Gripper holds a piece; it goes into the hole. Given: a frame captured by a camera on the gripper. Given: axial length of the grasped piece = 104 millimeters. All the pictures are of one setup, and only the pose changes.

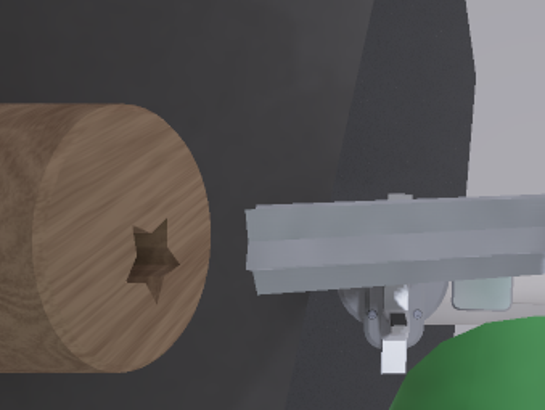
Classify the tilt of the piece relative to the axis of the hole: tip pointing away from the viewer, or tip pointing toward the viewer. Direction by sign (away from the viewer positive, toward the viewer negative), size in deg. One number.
-14
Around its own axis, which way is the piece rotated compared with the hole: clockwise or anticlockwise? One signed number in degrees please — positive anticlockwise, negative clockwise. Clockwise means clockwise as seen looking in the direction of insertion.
-1
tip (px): [254, 246]

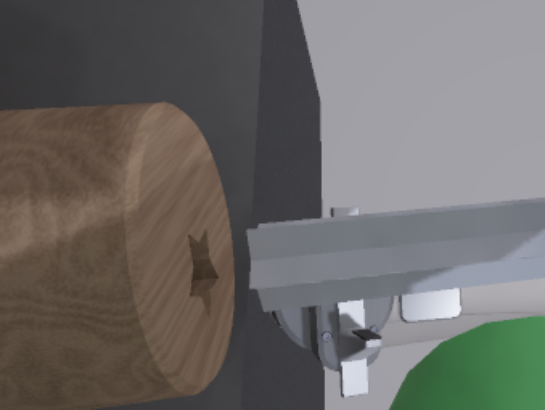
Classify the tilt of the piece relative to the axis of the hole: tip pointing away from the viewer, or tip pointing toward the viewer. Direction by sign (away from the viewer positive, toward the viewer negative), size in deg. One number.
0
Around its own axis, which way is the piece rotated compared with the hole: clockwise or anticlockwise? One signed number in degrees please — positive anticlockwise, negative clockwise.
0
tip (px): [257, 265]

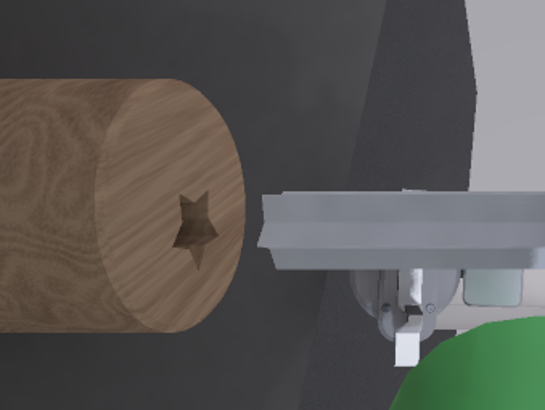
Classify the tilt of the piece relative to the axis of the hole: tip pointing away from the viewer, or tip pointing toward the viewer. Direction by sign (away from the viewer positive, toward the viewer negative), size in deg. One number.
0
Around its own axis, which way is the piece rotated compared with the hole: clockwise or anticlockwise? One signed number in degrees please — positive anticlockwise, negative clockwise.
0
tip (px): [274, 227]
